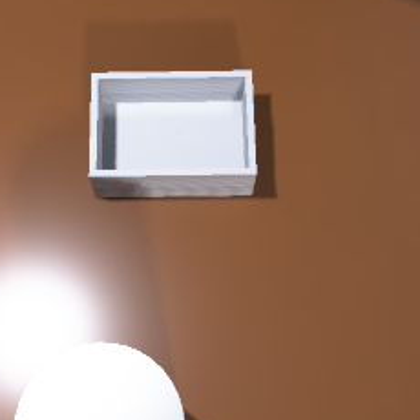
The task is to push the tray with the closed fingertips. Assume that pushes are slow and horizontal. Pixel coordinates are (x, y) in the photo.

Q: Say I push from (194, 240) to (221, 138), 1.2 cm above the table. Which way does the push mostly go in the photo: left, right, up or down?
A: up

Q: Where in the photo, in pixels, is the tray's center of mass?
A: (172, 137)

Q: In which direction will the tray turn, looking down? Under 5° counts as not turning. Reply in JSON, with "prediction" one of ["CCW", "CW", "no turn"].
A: {"prediction": "CCW"}
